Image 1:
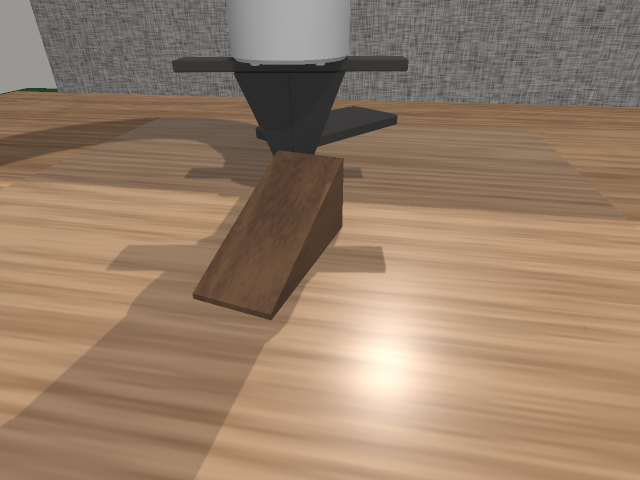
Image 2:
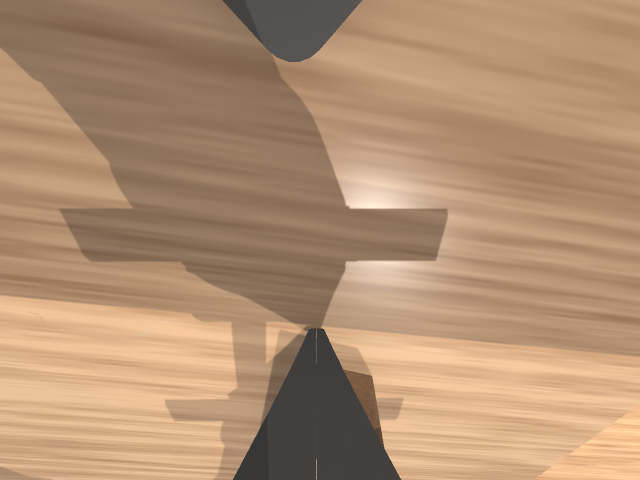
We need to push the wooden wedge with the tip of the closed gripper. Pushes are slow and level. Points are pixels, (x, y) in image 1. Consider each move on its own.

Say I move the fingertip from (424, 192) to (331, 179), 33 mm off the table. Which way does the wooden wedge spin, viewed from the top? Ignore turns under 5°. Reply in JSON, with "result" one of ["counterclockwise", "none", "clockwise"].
{"result": "counterclockwise"}

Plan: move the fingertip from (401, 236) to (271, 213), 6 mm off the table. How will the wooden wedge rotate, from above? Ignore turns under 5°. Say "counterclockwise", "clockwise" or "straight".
counterclockwise

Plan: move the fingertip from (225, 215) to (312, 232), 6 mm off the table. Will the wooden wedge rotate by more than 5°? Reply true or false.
true

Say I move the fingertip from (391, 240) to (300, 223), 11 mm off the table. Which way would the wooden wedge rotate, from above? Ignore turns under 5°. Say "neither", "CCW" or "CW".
CCW
